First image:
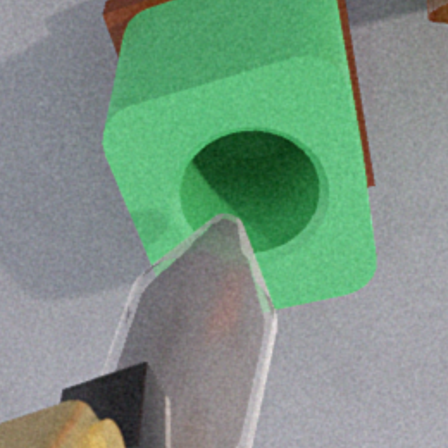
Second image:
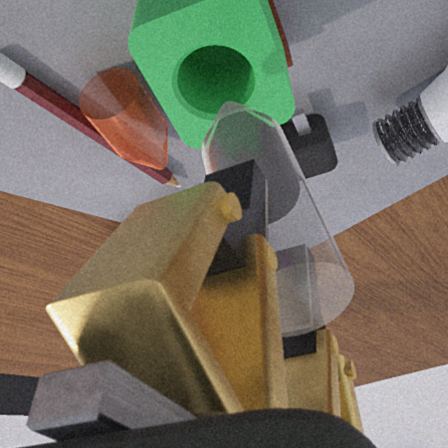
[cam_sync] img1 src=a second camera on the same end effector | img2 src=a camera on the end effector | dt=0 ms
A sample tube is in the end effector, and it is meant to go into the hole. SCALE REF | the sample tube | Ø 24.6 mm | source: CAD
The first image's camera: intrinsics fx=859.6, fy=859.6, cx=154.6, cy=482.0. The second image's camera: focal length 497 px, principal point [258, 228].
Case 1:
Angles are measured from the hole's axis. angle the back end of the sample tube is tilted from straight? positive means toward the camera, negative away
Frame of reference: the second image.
+4°

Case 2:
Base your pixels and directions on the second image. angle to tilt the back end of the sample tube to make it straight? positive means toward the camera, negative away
-4°

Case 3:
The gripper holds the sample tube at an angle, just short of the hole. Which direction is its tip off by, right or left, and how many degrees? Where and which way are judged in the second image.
Left, 9 degrees

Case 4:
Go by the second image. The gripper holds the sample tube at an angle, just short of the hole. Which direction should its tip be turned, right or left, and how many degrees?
Right, 9 degrees

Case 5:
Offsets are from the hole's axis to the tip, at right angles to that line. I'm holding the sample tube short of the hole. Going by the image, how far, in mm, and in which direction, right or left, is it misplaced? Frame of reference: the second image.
4.1 mm, right

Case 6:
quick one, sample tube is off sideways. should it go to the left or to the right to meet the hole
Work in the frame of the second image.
to the left

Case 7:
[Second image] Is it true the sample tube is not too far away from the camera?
No
